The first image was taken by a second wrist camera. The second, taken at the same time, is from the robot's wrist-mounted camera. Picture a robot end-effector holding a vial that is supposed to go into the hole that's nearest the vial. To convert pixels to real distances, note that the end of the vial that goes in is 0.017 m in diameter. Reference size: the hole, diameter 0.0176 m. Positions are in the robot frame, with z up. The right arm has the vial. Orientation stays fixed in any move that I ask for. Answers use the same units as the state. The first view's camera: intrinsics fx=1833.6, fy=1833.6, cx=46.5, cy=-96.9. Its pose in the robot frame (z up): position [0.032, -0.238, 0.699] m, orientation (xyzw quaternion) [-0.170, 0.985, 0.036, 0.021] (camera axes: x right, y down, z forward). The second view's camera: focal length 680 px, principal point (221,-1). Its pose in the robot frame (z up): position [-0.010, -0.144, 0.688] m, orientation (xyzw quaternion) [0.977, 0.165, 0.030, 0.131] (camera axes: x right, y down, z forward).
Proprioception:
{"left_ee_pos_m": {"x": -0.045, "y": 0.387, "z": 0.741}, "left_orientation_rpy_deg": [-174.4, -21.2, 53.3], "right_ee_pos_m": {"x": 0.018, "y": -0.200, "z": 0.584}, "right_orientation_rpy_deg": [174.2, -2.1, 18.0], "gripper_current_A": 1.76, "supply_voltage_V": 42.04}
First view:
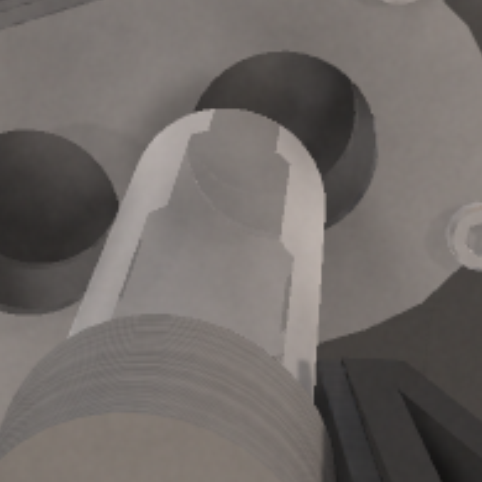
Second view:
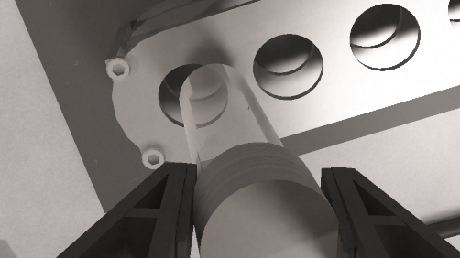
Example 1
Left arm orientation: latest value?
[-174.4, -21.2, 53.3]
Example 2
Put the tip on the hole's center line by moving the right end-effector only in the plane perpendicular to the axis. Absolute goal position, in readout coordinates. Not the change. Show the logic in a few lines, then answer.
Now at {"x": 0.018, "y": -0.200, "z": 0.584}
Move by {"x": -0.004, "y": -0.005, "z": 0.000}
x: 0.018 - 0.004 = 0.014
y: -0.200 - 0.005 = -0.205
z: 0.584 + 0.000 = 0.584
Answer: {"x": 0.014, "y": -0.205, "z": 0.584}
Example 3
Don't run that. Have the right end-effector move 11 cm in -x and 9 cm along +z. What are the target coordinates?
{"x": -0.092, "y": -0.200, "z": 0.674}
